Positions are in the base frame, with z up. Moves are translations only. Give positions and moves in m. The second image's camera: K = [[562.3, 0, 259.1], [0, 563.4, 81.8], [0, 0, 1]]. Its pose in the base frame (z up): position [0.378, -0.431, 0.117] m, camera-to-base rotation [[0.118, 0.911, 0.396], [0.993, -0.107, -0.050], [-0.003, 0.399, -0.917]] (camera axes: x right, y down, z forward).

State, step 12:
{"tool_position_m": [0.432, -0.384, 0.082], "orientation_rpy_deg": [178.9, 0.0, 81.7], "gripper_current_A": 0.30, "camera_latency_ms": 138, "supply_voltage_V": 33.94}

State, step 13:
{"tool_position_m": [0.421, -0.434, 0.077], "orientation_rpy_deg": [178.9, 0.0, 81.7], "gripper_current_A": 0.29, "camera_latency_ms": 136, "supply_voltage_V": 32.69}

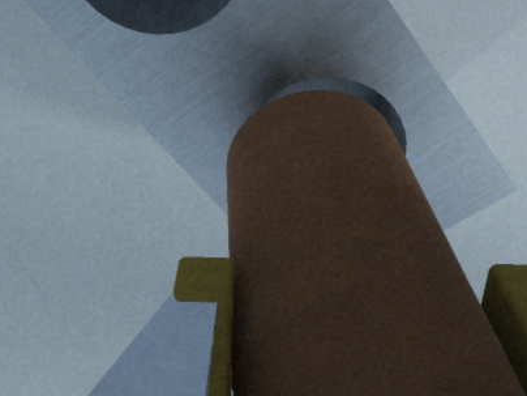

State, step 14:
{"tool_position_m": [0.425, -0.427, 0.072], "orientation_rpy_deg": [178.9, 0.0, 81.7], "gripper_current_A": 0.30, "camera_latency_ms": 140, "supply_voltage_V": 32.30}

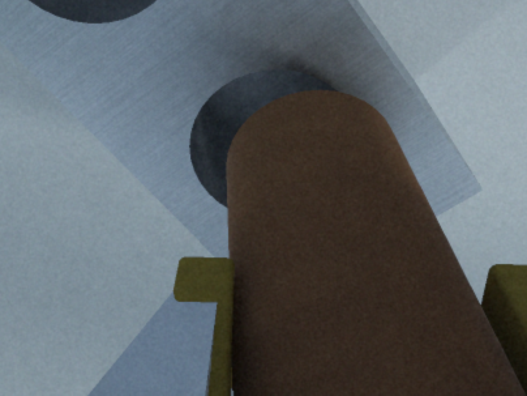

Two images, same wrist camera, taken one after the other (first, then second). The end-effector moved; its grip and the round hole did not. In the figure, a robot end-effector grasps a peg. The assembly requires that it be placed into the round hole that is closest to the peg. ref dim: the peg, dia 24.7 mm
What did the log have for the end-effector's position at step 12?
[0.432, -0.384, 0.082]
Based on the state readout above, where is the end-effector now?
[0.425, -0.427, 0.072]
